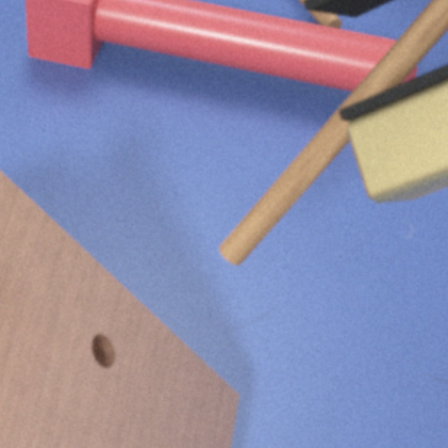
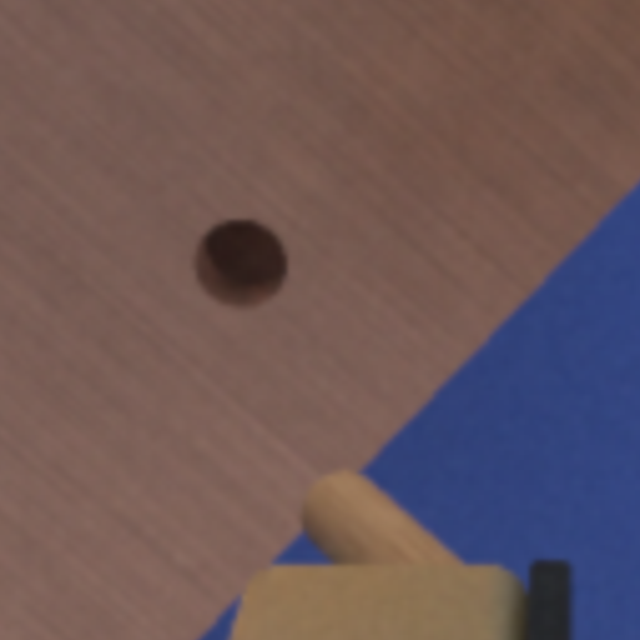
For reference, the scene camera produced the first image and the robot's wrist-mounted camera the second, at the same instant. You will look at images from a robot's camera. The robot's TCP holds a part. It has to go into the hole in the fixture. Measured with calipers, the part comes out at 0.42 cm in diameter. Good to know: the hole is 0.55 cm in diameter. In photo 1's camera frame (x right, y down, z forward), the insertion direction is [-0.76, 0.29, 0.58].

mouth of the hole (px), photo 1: [103, 351]
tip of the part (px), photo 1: [230, 254]
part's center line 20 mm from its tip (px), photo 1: [314, 158]
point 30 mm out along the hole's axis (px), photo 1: [263, 296]
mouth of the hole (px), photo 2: [240, 263]
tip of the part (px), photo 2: [340, 511]
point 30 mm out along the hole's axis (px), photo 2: [163, 446]
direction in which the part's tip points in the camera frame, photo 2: [-0.42, -0.13, 0.90]
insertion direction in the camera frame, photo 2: [0.01, -0.16, 0.99]
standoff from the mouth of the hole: 23.1 mm
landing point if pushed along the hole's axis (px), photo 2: [374, 362]
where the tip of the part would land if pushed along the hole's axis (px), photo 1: [112, 298]
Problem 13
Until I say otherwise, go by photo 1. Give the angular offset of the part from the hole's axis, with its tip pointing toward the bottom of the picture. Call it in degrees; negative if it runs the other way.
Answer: 25.4
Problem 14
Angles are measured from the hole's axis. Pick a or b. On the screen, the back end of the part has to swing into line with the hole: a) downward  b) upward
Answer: a
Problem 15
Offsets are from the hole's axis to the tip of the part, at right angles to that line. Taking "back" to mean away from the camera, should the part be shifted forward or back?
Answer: forward
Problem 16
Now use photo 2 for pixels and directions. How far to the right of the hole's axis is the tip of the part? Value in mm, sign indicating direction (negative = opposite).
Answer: 9.3
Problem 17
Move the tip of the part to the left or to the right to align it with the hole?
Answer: left
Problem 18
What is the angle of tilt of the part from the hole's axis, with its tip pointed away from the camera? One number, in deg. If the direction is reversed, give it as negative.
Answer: 9.6
